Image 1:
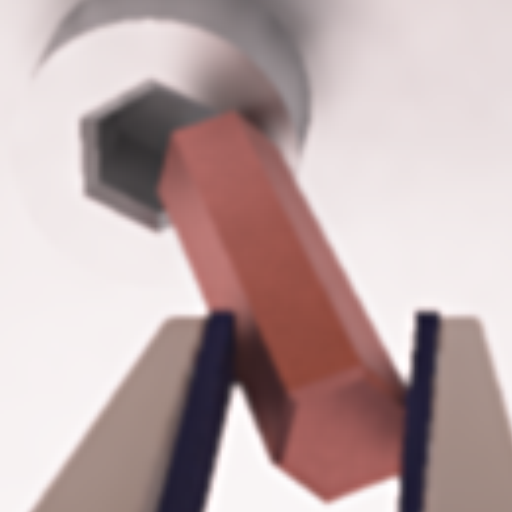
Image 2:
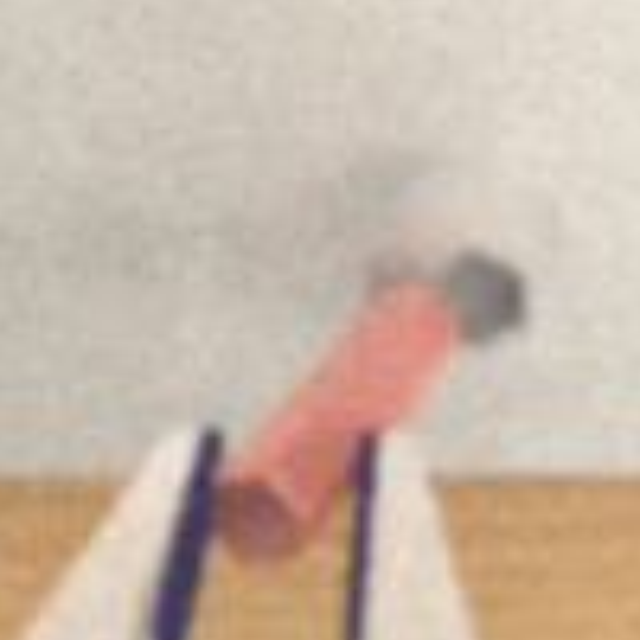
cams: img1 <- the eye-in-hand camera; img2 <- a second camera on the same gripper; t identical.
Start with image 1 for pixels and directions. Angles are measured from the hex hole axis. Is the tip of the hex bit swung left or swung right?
It's swung left.
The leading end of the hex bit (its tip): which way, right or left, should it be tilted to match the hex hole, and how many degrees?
Right, 16°
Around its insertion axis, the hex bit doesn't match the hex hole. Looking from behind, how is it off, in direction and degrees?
Clockwise by 15°
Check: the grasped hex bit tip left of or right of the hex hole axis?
right
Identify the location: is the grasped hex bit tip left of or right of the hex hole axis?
right
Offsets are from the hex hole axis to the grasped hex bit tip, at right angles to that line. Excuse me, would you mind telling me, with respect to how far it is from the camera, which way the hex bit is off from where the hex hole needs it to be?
Too near the camera
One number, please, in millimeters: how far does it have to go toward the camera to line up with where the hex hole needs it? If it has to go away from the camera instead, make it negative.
-2 mm
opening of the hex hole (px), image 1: (154, 156)
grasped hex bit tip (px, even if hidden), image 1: (217, 166)
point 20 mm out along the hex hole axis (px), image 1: (106, 289)
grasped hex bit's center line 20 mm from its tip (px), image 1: (281, 301)
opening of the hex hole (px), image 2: (472, 306)
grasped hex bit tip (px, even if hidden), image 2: (419, 323)
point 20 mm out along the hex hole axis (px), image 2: (475, 408)
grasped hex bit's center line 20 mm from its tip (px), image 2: (337, 421)
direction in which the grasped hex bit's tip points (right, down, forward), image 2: [0.29, -0.27, 0.92]
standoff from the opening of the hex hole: 3 mm
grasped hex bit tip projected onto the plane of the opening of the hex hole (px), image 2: (419, 311)
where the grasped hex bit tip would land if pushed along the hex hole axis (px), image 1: (222, 150)
